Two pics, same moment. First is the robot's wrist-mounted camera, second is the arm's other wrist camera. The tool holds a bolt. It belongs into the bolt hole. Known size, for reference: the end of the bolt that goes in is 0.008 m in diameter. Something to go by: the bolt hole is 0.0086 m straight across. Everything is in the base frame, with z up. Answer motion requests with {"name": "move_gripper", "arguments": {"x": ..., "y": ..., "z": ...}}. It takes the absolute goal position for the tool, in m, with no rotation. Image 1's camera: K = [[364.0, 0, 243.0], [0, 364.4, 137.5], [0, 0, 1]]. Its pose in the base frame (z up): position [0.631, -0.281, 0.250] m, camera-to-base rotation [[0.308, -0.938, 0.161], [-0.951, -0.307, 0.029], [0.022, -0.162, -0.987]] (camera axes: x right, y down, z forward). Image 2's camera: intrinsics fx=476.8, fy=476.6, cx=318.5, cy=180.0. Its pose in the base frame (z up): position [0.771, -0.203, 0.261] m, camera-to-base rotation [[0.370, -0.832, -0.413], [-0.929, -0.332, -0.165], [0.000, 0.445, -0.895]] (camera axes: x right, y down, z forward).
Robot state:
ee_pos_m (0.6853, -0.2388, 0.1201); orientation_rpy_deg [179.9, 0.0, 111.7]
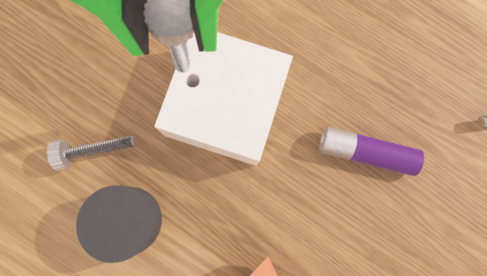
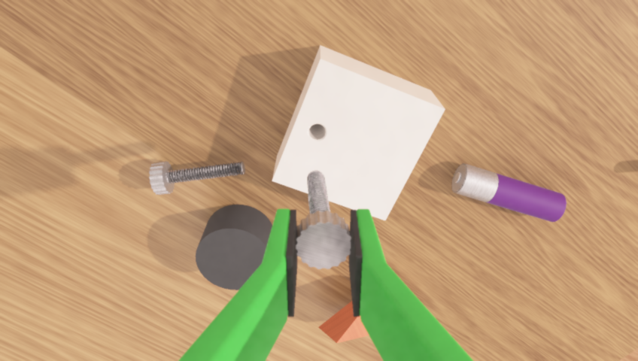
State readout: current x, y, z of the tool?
(0.6853, -0.2388, 0.1201)
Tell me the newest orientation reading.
[179.9, 0.0, 111.7]
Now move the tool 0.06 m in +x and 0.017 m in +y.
{"name": "move_gripper", "arguments": {"x": 0.7453, "y": -0.2218, "z": 0.1201}}
